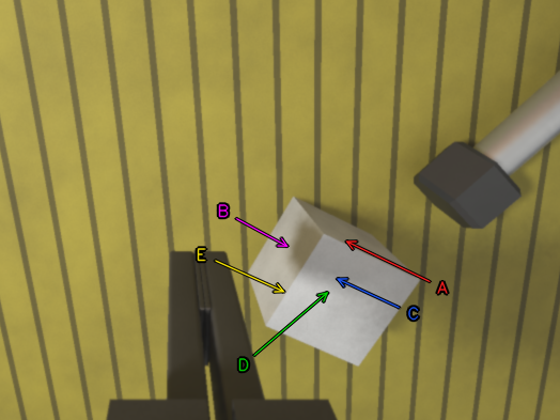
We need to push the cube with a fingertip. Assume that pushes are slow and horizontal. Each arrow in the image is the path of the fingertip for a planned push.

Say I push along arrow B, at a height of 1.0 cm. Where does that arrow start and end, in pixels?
From (236, 218) to (287, 246)

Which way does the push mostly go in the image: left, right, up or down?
right

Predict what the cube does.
It slides along with almost no turn.
